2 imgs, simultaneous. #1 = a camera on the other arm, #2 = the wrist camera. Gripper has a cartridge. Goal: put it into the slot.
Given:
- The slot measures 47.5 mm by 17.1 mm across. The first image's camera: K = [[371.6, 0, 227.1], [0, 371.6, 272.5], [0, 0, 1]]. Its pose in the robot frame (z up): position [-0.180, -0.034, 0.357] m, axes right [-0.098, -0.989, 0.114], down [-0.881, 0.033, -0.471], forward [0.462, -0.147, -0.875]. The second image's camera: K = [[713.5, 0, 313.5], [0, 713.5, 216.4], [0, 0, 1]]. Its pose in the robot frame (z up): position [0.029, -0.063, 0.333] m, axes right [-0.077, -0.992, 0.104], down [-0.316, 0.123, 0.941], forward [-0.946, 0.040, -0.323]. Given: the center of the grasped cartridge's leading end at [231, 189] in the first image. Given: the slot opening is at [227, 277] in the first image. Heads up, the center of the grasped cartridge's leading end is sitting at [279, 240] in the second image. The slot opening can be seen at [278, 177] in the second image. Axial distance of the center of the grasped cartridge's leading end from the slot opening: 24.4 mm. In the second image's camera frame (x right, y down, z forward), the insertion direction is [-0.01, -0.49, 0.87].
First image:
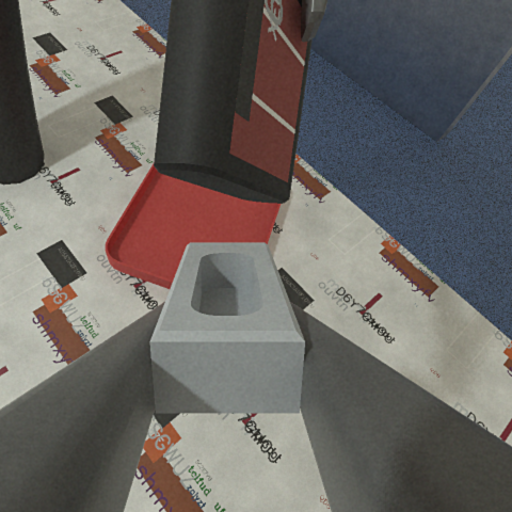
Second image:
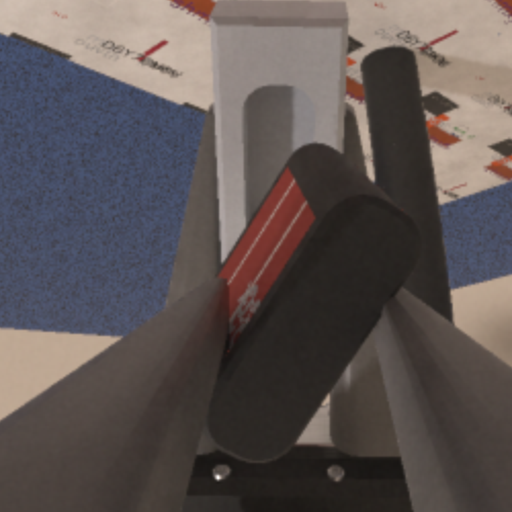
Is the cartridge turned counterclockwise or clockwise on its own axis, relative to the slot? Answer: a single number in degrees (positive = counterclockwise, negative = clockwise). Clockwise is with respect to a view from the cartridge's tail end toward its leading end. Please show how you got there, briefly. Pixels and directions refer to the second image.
Across its leading end, its midline runs from [226, 322] to [334, 154]
Matched to the slot, that would run from [280, 333] to [278, 139]
So it's rolled about 33° clockwise
=> -33

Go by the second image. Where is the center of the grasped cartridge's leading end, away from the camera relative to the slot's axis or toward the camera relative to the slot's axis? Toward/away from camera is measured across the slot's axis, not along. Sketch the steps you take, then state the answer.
The second image: leading end at [279, 240], slot at [278, 177]
The first image: leading end at [231, 189], slot at [227, 277]
Let g be the gap along the axis, d the offset away from the second image's camera, and s the offset to the right in the second image
s ≈ 1.2 mm
In the second image it looks 13.5 mm out along the axis: 0.44 g + 0.9 d - 0.01 s = 13.5
In the first image it looks 21.7 mm out along the axis: 0.94 g - 0.35 d - 0.02 s = 21.7
Solving: g = 24.3 mm, d = 3.1 mm
=> Away

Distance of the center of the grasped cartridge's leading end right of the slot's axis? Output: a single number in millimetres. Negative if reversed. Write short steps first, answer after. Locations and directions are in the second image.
Leading end at [279, 240], slot at [278, 177]
Gap along the axis ≈ 24.4 mm
Pushed straight in, it lands at [282, 189]
Its miss has a component of 4.9 px right
Scale that way ≈ 4.05 px/mm
Offset = 4.9 / 4.05 = 1.2 mm
=> 1.2

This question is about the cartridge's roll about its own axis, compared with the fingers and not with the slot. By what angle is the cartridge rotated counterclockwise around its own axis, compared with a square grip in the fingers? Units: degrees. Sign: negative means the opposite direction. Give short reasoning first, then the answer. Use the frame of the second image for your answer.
Across its leading end, its midline runs from [226, 322] to [334, 154]
Square in the fingers, that would run from [278, 333] to [280, 139]
So it's rolled about 32° clockwise
=> -32

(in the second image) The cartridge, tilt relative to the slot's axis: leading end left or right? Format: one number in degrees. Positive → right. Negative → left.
-6

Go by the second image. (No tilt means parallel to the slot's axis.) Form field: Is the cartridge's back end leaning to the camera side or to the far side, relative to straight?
The back end leans 15° to the camera side.
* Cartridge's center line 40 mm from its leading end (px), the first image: [252, 20]
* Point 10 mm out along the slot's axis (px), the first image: [227, 242]
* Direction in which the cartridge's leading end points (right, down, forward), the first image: [-0.13, 0.99, 0.09]
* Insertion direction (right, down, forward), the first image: [0.00, 0.94, 0.34]
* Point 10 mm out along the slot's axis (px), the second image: [277, 196]
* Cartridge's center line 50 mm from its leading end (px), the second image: [309, 334]
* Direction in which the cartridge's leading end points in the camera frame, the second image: [-0.14, -0.25, 0.96]
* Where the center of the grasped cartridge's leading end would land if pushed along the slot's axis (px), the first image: [230, 281]
